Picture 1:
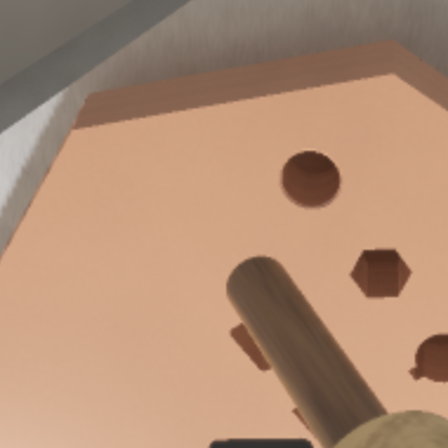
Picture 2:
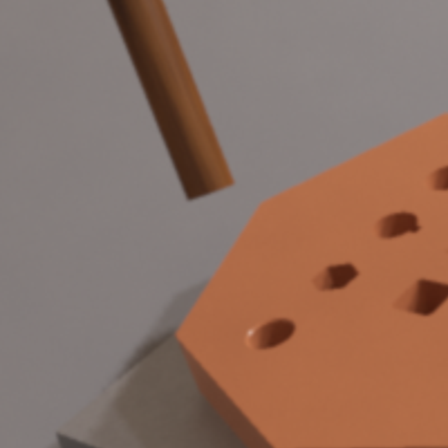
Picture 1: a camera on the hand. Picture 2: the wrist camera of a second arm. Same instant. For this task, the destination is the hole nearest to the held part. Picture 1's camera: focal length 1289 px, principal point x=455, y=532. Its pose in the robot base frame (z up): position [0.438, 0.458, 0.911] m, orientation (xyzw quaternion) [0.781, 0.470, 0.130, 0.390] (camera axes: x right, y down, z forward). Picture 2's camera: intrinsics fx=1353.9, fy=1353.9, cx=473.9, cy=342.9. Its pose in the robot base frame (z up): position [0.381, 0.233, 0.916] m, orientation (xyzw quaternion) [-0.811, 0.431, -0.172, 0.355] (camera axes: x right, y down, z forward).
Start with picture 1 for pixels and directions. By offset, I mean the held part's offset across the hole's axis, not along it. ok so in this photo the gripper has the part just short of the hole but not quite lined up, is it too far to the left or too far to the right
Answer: too far to the left

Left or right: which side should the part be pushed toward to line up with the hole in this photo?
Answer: right

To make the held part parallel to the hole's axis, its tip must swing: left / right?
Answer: right

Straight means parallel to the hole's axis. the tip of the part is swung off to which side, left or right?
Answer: left
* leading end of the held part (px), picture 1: x=257, y=285
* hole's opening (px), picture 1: x=310, y=179
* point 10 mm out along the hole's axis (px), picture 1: x=307, y=211
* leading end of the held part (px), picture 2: x=211, y=192
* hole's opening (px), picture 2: x=270, y=333
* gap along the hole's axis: 3.17 cm
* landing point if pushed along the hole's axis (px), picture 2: x=272, y=349
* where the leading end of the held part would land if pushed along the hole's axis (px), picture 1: x=274, y=173

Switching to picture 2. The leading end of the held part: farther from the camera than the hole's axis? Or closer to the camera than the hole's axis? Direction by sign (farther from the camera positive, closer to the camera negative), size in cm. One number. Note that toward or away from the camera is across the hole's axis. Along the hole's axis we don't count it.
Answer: -0.52

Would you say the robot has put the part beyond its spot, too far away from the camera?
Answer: No
